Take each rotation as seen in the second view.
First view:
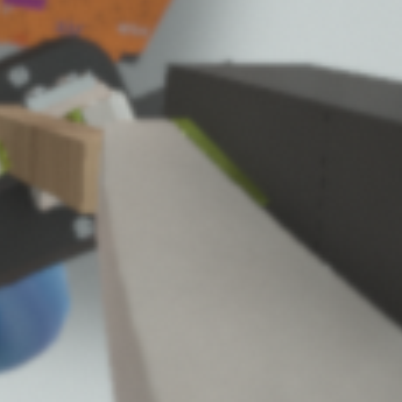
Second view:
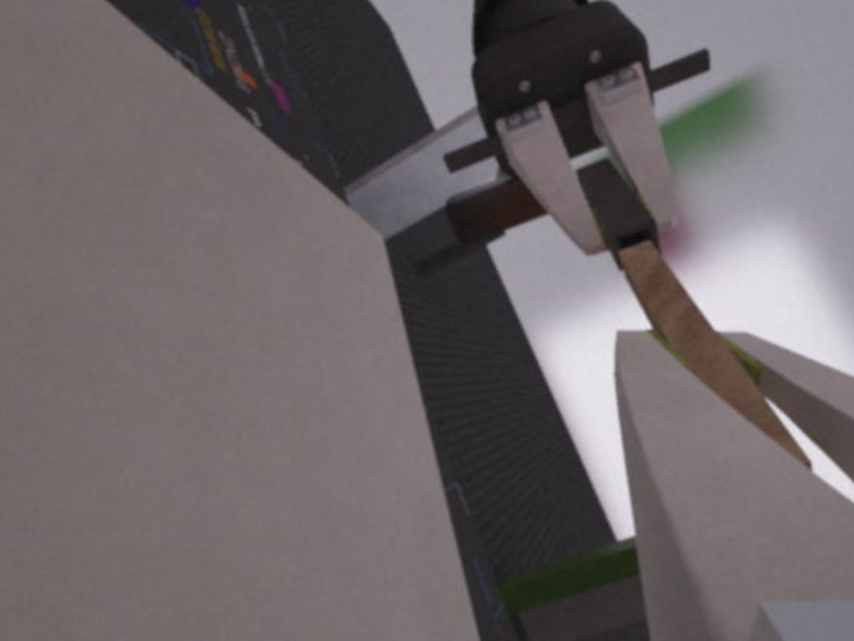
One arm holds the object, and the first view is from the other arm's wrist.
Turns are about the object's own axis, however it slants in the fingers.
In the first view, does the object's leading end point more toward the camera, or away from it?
Toward
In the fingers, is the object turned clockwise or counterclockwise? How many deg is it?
23 degrees counterclockwise
